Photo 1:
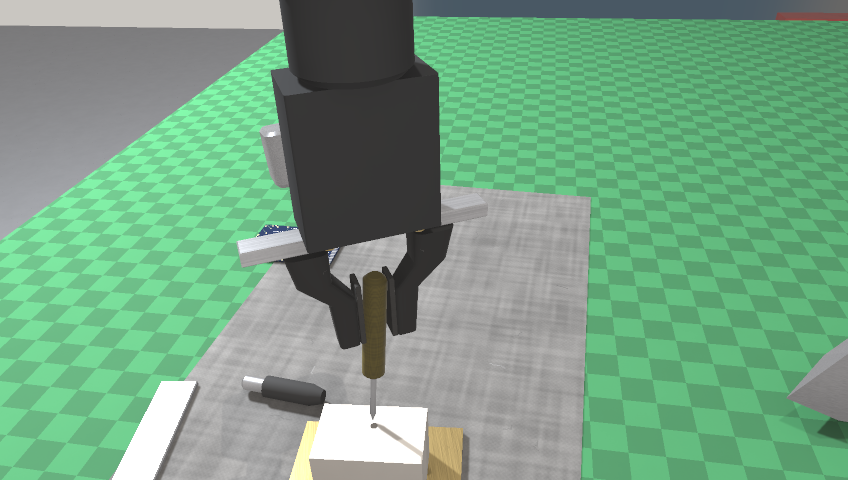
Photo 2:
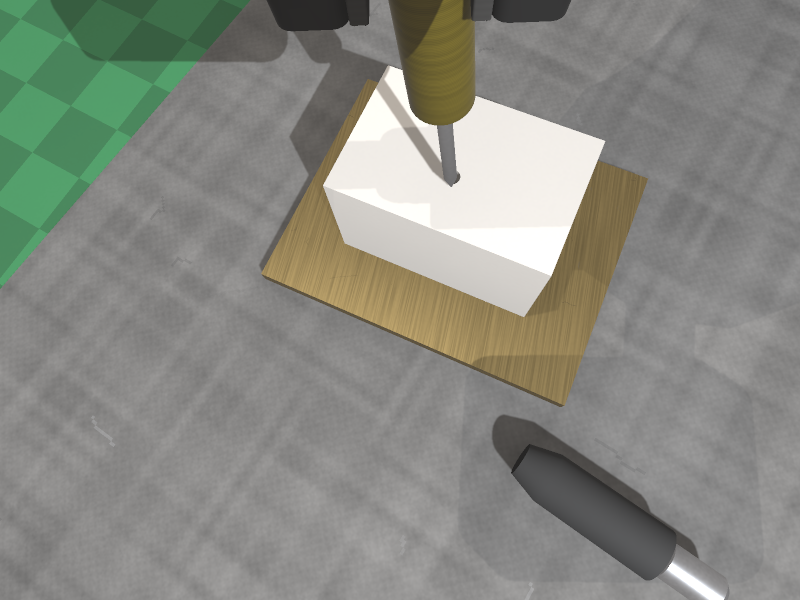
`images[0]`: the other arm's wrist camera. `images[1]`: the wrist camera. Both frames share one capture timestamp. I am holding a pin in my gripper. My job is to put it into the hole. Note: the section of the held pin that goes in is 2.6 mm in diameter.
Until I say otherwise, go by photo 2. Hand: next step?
Tilt the pin's rear end 5.1° right, pivoting on its tip. Move the pin 2.8 mm away from the camera. Then guide it straight in.
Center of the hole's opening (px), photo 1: (374, 425)
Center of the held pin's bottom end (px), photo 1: (372, 419)
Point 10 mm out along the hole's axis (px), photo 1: (372, 410)
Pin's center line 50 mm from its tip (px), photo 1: (374, 333)
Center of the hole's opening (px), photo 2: (452, 176)
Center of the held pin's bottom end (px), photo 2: (451, 186)
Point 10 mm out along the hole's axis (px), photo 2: (454, 149)
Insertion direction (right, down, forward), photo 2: [0.05, 0.29, 0.96]
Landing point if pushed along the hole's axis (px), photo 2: (451, 188)
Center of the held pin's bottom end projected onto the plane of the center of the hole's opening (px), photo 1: (373, 421)
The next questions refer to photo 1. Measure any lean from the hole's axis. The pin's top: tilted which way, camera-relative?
Away from the camera.
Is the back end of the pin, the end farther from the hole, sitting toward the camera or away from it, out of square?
Away from it
